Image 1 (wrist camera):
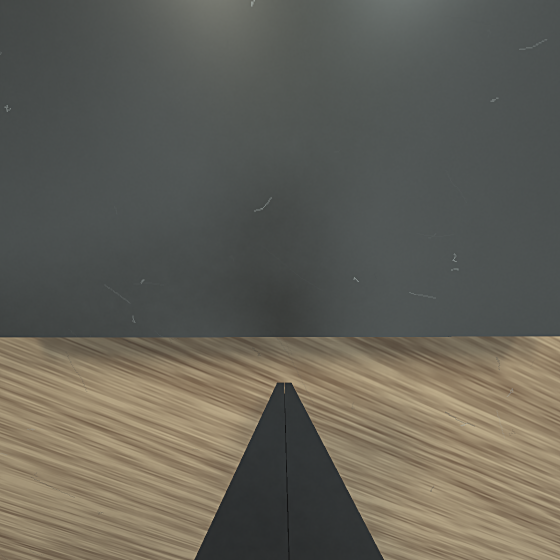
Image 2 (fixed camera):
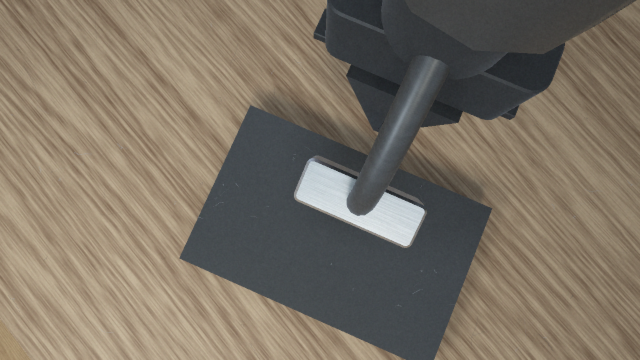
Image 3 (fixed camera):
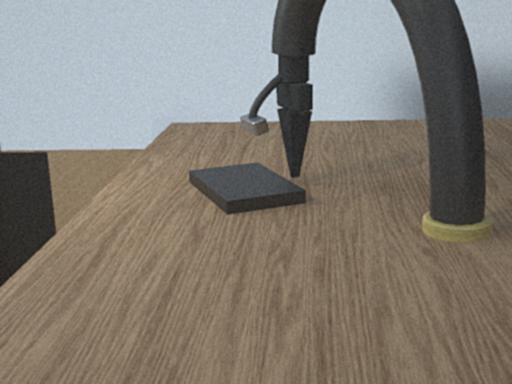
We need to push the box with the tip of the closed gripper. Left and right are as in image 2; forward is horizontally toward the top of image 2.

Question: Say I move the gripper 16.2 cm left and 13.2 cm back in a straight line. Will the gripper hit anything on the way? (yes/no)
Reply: yes
